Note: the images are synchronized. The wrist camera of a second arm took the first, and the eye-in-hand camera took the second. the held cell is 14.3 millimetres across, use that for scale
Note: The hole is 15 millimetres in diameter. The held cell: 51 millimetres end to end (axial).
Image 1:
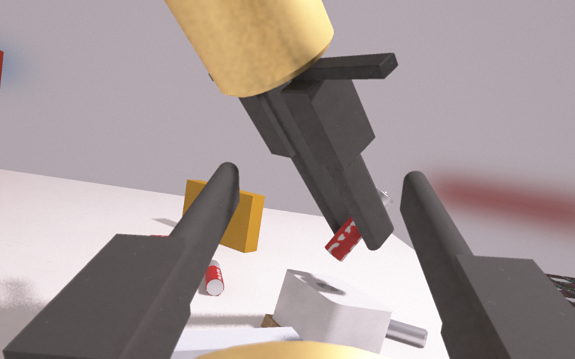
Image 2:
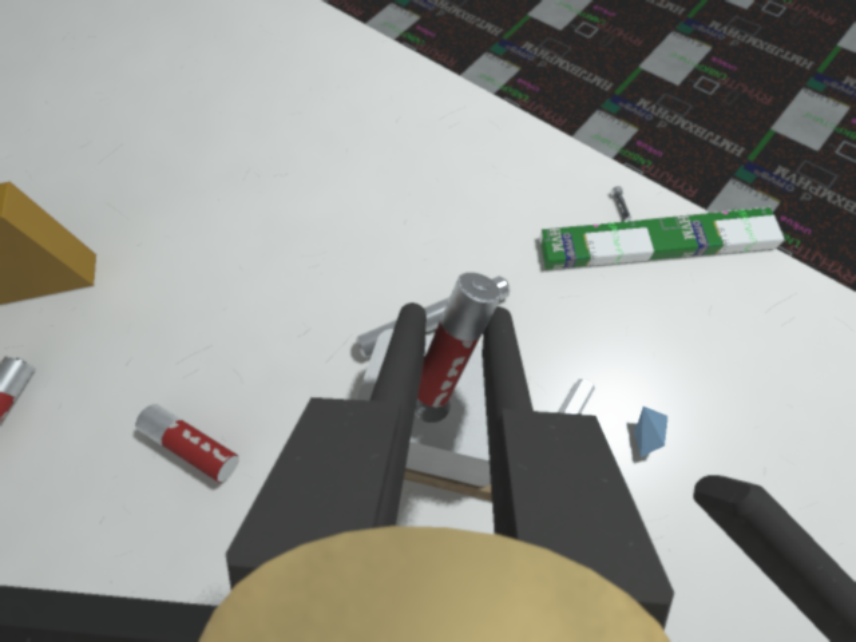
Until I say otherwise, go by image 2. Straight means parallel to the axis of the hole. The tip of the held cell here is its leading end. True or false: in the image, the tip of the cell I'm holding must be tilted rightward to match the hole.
True
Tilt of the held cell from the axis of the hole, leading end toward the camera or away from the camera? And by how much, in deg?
toward, 15°
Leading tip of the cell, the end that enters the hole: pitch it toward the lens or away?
Away
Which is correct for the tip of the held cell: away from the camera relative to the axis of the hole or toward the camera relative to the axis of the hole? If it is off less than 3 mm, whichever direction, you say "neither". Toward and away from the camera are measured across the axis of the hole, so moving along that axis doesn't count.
toward
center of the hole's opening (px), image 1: (327, 286)
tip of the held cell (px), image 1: (332, 254)
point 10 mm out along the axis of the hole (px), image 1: (331, 271)
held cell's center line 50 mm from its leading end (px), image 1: (384, 194)
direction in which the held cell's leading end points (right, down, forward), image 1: [-0.65, 0.76, 0.04]
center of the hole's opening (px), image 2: (431, 405)
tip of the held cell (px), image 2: (431, 391)
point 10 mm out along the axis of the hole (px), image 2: (431, 394)
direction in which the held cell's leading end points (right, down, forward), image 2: [-0.27, 0.72, 0.63]
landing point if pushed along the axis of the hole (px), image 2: (431, 415)
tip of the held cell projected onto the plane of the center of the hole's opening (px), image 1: (323, 286)
